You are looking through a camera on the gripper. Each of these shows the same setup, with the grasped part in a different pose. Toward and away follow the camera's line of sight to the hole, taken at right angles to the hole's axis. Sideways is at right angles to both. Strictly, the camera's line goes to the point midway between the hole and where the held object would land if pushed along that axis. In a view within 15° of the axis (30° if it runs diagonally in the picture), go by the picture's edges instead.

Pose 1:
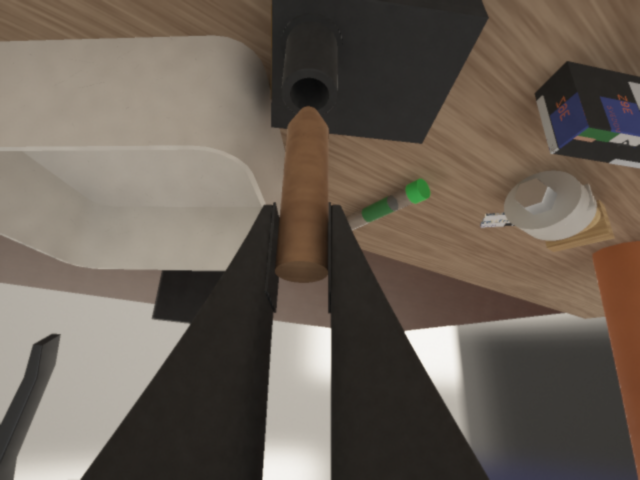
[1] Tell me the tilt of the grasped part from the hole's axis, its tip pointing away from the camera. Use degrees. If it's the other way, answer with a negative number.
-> 0.0
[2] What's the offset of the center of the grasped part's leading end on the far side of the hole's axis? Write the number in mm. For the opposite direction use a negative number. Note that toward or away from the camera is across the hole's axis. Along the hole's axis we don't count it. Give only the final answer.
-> 0
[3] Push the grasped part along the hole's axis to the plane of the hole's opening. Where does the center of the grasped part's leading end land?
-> (309, 95)

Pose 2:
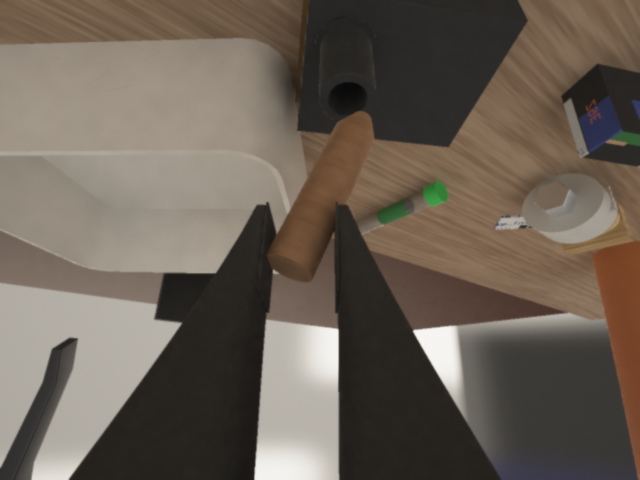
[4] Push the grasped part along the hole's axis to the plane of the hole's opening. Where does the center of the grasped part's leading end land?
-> (361, 99)

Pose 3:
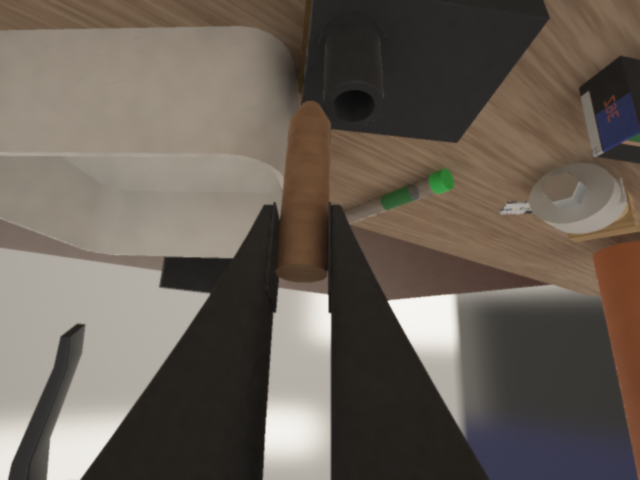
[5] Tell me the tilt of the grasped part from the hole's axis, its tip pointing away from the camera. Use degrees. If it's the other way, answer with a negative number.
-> 2.1
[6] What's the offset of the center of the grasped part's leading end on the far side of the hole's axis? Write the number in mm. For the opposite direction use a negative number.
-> 1
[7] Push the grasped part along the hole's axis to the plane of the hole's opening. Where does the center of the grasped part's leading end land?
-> (311, 107)

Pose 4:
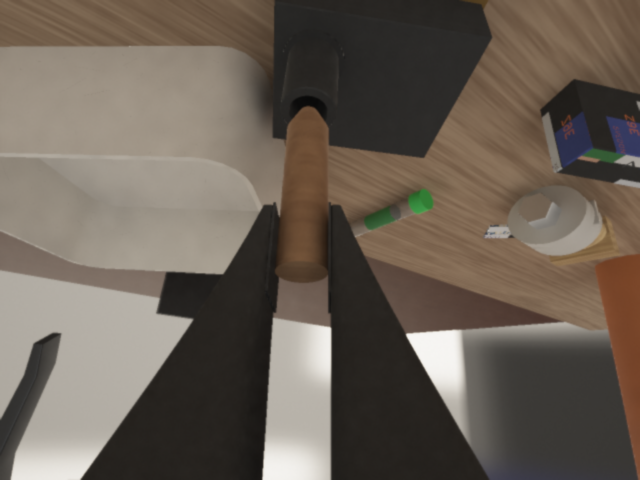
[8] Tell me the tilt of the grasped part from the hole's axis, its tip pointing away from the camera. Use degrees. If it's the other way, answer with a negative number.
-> 0.4
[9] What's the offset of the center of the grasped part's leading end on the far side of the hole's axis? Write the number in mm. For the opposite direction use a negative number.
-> -3
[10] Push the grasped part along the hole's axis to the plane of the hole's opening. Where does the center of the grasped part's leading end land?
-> (309, 105)

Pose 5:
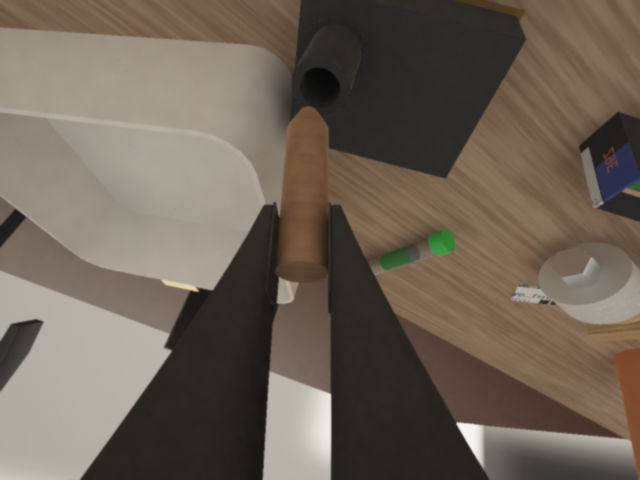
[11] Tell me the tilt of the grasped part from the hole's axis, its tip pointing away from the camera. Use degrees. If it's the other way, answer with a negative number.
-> -5.1
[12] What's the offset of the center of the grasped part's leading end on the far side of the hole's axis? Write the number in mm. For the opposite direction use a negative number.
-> 6
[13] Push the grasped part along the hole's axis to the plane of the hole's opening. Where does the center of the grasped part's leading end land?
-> (312, 106)

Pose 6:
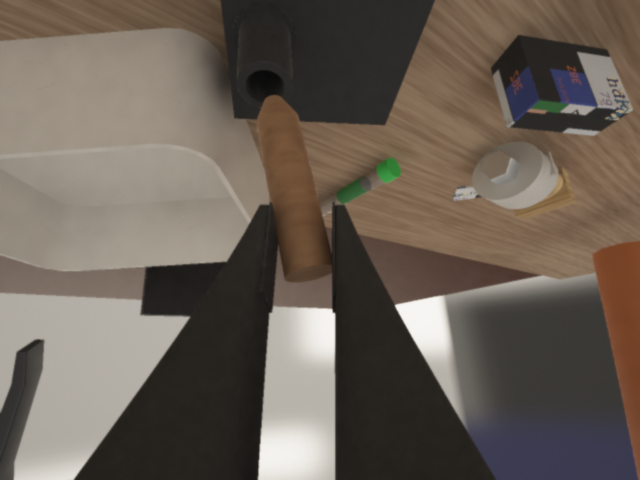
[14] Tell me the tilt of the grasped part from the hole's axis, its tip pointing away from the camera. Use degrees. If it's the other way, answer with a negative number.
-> -3.9
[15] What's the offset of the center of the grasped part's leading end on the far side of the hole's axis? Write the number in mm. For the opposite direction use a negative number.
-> -6
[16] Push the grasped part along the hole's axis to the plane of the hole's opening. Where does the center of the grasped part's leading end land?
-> (273, 71)

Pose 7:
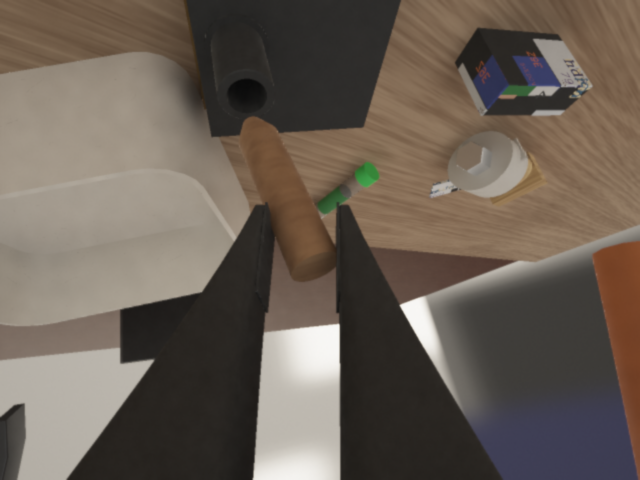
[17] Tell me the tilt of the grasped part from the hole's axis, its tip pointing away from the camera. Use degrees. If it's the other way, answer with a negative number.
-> 2.5
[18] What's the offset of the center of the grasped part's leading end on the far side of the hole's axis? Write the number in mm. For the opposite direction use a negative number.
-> 3
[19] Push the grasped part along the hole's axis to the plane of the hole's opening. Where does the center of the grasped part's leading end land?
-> (248, 104)

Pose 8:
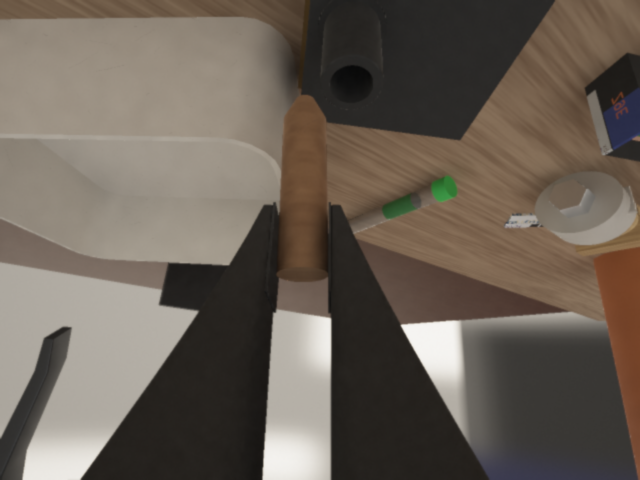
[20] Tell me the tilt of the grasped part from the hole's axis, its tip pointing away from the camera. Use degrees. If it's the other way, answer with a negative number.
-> -5.2
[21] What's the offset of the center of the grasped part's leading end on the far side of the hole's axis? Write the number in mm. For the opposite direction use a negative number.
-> 5
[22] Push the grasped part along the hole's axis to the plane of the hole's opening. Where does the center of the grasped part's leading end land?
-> (305, 96)
